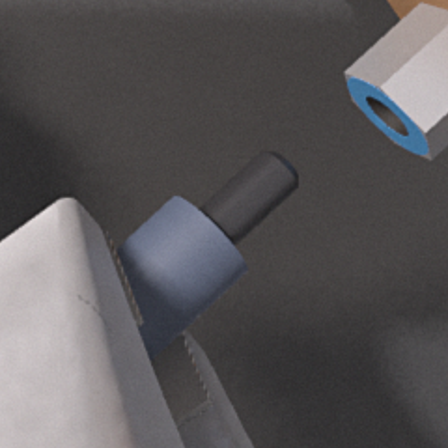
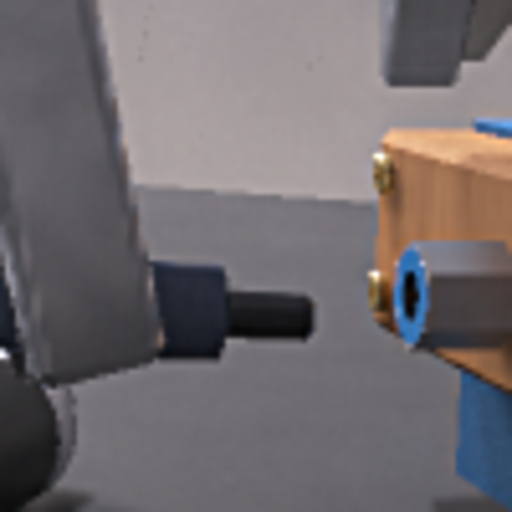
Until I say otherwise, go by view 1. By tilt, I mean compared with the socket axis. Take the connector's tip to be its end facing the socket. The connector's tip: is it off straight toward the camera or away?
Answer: Away, by 3.1°.
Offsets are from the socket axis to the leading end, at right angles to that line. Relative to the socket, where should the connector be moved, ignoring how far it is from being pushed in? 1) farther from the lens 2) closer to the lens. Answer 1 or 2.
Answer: 2
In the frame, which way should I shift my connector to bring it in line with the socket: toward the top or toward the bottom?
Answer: bottom
